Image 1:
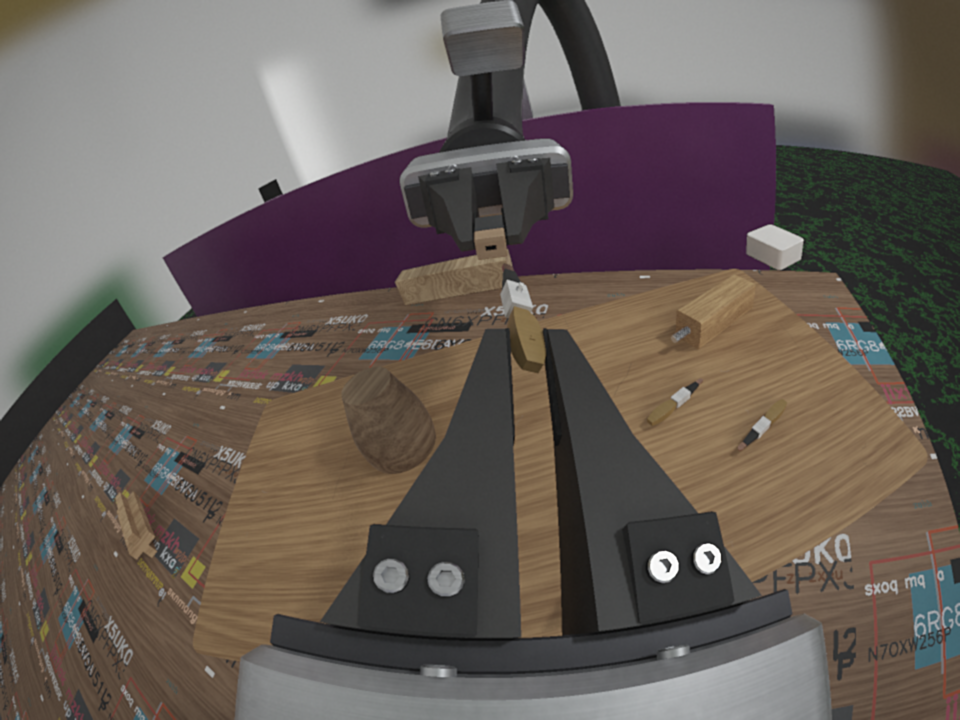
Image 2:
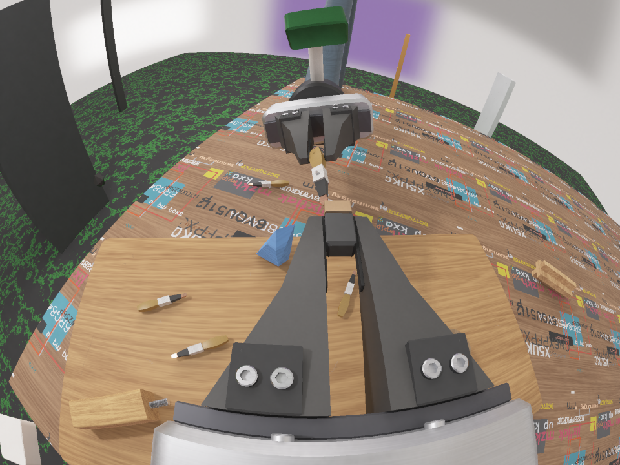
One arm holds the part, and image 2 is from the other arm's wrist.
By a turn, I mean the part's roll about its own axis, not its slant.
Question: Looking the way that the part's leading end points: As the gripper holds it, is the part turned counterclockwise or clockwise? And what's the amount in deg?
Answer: 20° clockwise

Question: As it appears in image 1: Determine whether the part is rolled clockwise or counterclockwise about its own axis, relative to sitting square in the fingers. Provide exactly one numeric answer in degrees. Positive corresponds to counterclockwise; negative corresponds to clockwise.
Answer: -20

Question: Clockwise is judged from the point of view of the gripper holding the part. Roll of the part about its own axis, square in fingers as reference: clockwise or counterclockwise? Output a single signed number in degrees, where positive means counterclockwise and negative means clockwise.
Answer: -20

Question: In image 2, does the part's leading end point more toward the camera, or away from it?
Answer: toward

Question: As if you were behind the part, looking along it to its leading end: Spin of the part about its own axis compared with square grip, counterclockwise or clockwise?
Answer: clockwise
